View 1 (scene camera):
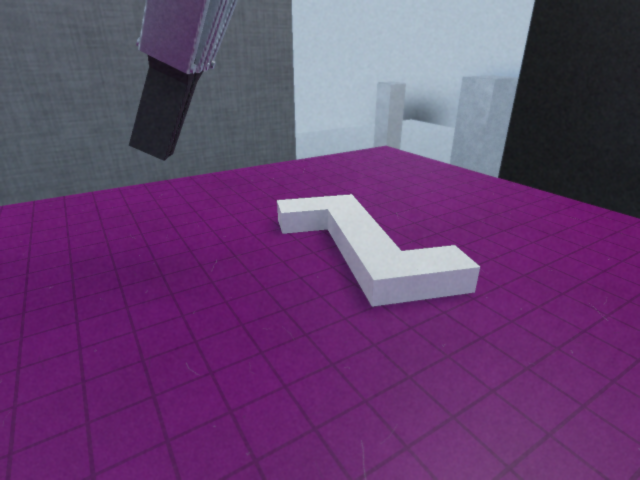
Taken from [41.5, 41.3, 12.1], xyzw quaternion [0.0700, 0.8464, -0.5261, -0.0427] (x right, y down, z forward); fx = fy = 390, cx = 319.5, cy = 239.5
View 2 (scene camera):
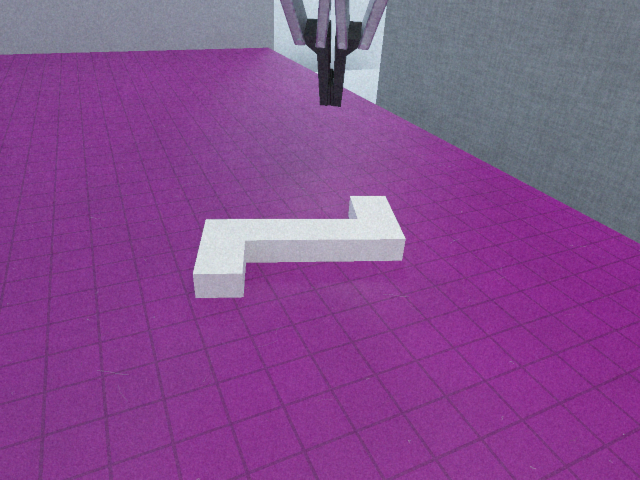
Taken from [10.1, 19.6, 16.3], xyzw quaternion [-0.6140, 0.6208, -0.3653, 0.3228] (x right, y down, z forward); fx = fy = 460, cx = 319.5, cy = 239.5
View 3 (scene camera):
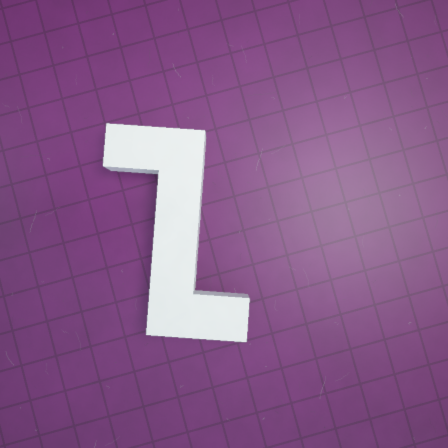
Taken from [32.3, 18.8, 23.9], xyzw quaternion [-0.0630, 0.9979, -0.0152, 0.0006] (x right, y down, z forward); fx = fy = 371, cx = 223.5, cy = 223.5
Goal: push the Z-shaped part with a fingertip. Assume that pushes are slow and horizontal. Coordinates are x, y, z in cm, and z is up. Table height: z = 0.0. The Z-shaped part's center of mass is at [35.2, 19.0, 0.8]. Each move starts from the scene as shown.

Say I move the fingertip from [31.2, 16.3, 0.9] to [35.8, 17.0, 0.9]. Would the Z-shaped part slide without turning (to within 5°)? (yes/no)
no

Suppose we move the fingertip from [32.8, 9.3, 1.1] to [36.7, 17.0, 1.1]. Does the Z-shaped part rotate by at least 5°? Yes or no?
Yes

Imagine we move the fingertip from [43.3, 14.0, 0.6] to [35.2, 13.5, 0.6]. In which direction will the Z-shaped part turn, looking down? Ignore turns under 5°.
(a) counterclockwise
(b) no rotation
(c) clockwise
c
